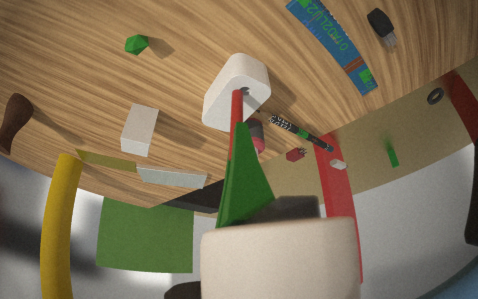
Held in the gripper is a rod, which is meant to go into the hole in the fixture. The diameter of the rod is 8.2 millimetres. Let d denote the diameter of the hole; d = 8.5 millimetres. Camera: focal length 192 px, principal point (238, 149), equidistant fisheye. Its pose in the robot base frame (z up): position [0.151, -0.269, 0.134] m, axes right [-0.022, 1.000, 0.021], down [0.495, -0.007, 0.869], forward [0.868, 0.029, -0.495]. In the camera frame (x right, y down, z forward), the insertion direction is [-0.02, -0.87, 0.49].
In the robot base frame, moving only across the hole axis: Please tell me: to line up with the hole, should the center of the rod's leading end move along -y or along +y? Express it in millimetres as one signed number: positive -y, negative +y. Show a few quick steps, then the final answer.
Move right ≈ 5.5 mm, along [-0.06, 1.00, 0.00]
Move farther from the camera ≈ 1.1 mm, along [1.00, 0.06, 0.00]
y: 5.5 × 1.0 + 1.1 × 0.06 = 5.6 mm
Final answer: -5.6

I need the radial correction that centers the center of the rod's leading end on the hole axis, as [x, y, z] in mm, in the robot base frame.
[0.8, 5.5, 0.0]

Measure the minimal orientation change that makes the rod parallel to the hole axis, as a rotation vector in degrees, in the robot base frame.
[-2, -1, 0]

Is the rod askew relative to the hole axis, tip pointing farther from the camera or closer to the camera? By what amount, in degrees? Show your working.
If it were straight, the rod would be seen about 43° from end-on
It's seen about 45° from end-on
Its back end leans 45 - 43 = 2° farther from the camera, so its tip points closer to the camera
Final answer: 2 degrees closer

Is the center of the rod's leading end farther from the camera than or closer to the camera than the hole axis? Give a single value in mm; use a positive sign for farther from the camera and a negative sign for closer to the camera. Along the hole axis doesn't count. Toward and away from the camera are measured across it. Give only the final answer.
-1.1

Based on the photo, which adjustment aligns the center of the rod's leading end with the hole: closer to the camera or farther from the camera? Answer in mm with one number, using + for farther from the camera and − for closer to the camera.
+1.1

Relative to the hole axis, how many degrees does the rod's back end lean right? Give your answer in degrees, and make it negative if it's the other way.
-2
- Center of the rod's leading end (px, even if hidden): (237, 92)
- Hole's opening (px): (244, 91)
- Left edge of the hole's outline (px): (239, 91)
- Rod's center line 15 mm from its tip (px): (237, 108)
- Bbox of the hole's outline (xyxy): [239, 87, 250, 95]
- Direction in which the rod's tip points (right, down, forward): [0.01, -0.88, 0.48]
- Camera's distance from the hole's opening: 14.4 cm
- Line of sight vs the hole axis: 43 degrees
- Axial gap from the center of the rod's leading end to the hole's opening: 2.1 mm
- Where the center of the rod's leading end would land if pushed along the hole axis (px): (237, 90)
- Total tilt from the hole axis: 2 degrees
